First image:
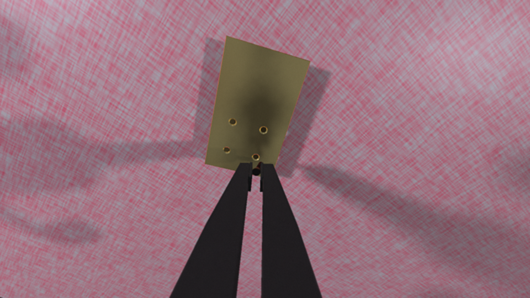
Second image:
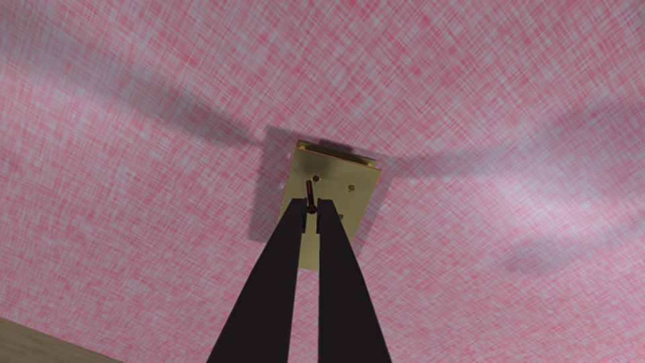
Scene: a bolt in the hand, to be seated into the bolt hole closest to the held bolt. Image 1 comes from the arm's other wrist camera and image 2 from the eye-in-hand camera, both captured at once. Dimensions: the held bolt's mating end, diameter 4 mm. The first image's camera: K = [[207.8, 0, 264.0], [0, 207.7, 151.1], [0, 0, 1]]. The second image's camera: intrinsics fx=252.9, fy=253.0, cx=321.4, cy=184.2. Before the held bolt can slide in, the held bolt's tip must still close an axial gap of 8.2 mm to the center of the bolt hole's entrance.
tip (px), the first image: (260, 163)
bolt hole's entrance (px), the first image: (255, 157)
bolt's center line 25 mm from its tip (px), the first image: (256, 171)
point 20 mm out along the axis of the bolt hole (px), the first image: (254, 168)
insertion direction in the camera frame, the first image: [0.00, -0.43, 0.90]
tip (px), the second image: (308, 181)
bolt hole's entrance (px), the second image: (315, 179)
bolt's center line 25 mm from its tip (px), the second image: (311, 208)
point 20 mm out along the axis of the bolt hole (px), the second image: (315, 192)
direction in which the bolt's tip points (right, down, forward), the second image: [-0.12, -0.67, 0.74]
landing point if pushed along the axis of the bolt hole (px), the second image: (309, 176)
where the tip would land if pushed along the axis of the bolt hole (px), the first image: (261, 159)
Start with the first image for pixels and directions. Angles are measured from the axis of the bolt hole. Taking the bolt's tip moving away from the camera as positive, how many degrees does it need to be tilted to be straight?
-15°
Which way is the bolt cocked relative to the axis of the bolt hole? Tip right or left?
right
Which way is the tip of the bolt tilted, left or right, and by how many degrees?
Right, 8 degrees
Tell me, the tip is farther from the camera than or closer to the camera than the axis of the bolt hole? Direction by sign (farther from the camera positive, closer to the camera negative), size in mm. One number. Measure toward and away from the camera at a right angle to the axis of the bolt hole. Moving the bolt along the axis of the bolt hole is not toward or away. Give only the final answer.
1.7
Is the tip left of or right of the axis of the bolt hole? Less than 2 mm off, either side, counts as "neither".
right
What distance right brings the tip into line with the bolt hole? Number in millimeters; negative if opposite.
-4.8
